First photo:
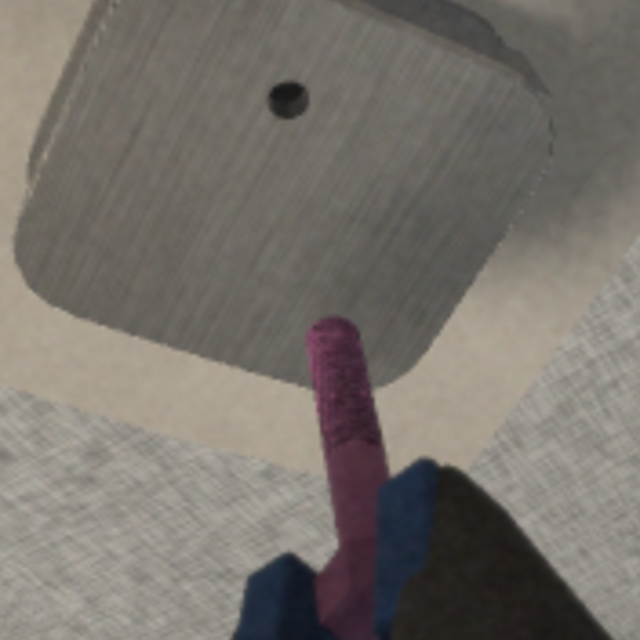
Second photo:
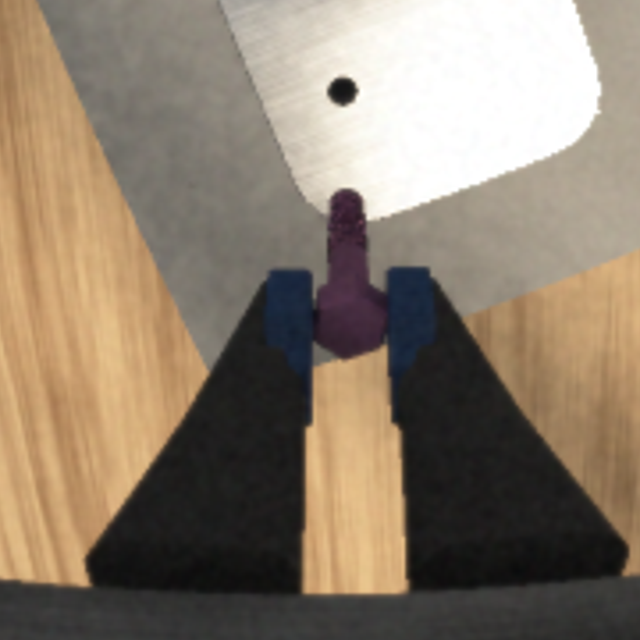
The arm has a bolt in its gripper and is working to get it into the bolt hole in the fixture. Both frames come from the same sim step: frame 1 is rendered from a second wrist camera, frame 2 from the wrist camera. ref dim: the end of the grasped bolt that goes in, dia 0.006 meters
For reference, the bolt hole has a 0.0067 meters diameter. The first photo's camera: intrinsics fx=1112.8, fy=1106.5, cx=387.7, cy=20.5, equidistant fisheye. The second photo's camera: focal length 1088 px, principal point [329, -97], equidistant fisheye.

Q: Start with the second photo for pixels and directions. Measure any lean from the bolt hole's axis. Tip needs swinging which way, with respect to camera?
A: Away from the camera.
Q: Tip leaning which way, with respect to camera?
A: Toward the camera.
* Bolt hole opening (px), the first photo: [288, 100]
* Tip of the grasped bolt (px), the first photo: [332, 336]
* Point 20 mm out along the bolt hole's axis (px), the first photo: [302, 166]
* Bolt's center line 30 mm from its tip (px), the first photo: [371, 539]
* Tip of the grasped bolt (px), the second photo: [346, 203]
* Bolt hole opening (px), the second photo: [342, 91]
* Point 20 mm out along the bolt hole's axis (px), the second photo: [343, 120]
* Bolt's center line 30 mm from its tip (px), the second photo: [349, 294]
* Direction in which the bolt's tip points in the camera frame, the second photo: [0.00, -0.16, 0.99]
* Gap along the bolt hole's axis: 59 mm
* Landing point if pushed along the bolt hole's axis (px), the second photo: [342, 98]
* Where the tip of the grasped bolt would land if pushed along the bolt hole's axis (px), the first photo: [280, 93]
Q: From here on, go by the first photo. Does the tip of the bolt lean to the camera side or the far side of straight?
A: It leans to the far side, by 2°.
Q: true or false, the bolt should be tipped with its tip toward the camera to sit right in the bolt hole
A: true
